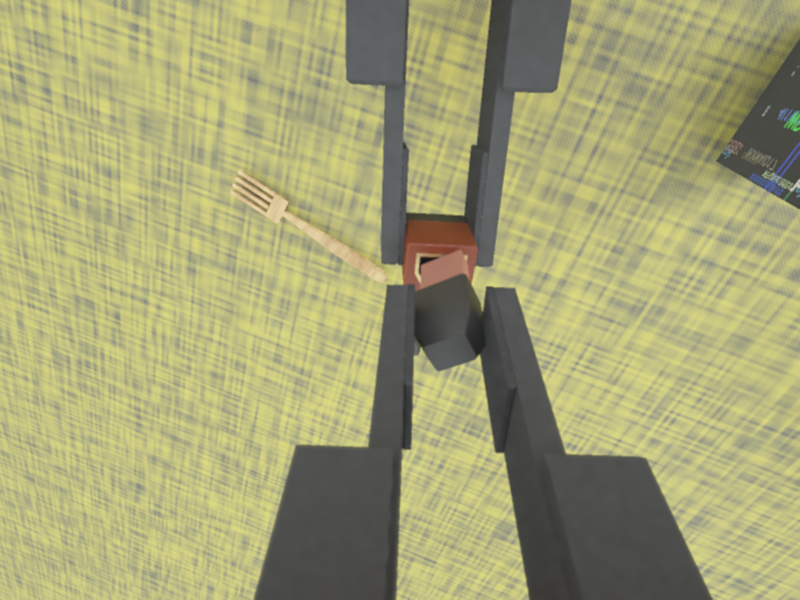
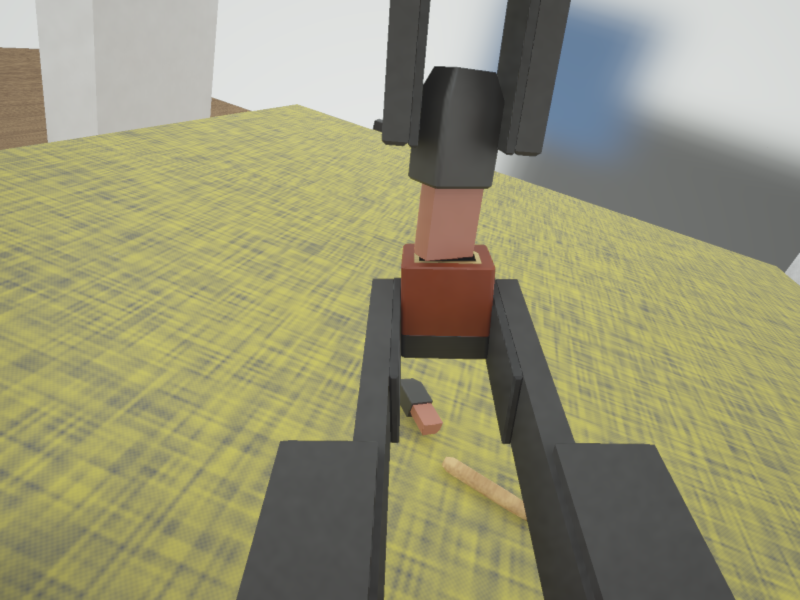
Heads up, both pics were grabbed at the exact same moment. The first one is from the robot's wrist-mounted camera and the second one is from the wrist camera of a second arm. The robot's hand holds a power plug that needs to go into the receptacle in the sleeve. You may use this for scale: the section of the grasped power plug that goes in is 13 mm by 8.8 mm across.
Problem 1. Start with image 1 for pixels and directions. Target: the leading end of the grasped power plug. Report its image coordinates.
(446, 268)

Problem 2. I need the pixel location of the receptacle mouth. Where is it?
(440, 270)

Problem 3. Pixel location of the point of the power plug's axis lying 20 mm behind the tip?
(448, 306)

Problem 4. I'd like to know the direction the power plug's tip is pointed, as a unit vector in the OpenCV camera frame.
[0.06, -0.56, 0.83]

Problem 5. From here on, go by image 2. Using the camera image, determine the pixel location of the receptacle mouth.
(446, 254)

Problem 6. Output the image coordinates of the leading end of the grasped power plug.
(439, 253)

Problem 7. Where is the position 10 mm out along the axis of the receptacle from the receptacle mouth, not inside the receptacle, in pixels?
(448, 214)

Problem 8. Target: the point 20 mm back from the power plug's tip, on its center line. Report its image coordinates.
(451, 167)

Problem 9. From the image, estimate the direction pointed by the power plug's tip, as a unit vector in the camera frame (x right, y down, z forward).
[-0.10, 0.91, 0.40]

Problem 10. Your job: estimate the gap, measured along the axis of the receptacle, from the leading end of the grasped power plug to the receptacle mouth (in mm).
0.8 mm

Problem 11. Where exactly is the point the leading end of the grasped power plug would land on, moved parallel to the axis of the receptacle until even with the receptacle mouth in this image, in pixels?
(439, 256)

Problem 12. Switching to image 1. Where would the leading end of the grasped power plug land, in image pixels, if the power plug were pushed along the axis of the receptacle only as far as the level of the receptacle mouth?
(446, 267)

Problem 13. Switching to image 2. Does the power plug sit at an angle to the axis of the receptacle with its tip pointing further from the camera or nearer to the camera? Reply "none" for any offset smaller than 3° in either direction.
none

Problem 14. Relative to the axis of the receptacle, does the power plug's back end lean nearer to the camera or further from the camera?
further

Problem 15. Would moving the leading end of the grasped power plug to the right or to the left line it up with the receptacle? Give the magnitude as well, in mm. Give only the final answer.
right, 1.7 mm

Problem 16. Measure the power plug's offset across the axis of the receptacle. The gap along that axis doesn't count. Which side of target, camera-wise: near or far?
Near.

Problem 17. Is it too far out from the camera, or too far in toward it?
Too far in toward the camera, 1.3 mm.

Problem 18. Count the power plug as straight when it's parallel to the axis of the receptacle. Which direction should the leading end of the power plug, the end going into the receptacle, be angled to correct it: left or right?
right

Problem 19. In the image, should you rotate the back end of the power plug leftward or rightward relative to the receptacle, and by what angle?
Leftward, 5°

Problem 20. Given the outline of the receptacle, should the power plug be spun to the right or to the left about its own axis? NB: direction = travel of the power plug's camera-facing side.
left

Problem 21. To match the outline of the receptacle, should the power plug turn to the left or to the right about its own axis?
left
